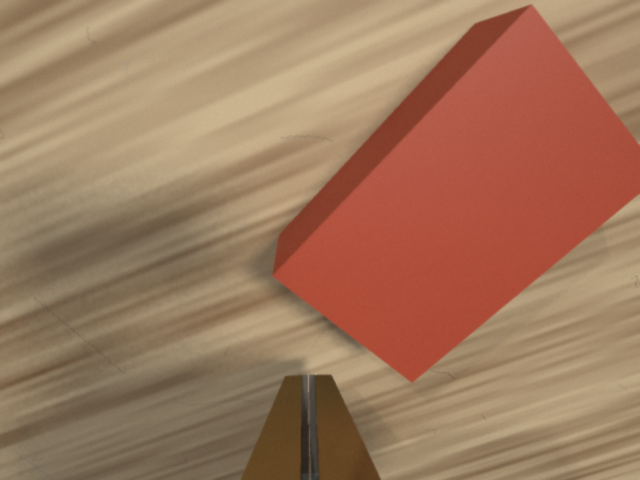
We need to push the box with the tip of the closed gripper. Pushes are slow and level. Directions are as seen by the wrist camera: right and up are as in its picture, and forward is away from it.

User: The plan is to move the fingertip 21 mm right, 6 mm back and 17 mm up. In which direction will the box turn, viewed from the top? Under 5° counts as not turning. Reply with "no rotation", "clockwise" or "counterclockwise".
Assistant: counterclockwise

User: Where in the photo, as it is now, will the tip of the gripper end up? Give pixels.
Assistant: [401, 312]

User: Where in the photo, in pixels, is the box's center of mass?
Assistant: [442, 209]

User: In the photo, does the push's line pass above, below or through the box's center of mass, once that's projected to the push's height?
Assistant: Below it
